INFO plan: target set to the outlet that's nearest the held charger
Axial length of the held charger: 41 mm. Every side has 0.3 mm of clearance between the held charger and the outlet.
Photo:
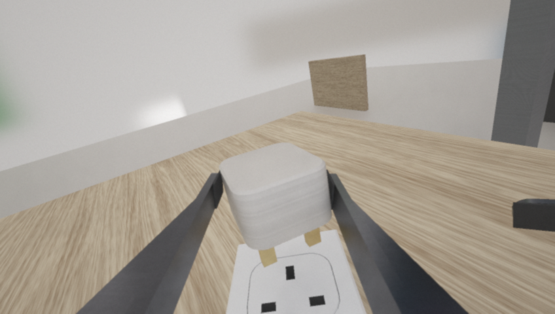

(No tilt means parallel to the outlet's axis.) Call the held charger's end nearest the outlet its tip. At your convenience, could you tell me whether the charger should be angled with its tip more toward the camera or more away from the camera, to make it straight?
Away
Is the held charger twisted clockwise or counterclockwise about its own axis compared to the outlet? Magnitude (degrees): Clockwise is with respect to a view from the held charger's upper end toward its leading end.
counterclockwise, 22 degrees
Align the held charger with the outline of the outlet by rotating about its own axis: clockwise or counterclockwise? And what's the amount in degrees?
clockwise, 22 degrees
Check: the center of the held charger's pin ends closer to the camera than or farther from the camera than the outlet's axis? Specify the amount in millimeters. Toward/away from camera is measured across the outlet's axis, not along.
farther, 8 mm
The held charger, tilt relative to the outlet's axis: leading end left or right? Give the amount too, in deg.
left, 1 degree
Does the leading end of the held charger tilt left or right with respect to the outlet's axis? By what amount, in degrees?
left, 1 degree
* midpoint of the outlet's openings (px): (291, 285)
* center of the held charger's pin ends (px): (283, 240)
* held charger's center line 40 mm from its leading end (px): (267, 164)
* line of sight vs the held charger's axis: 51 degrees
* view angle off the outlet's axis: 40 degrees
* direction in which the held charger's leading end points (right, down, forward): [0.19, 0.92, 0.33]
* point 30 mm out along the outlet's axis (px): (279, 237)
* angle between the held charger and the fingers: 90 degrees
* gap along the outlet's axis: 21 mm
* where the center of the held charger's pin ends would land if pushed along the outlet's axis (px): (291, 271)
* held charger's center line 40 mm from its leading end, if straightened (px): (266, 167)
